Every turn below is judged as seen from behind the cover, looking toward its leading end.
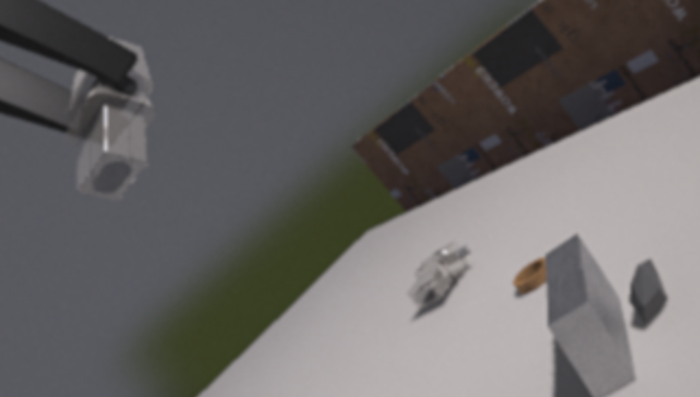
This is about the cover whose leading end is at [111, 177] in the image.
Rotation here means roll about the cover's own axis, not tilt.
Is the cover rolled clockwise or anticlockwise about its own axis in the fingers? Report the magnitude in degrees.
anticlockwise, 20 deg
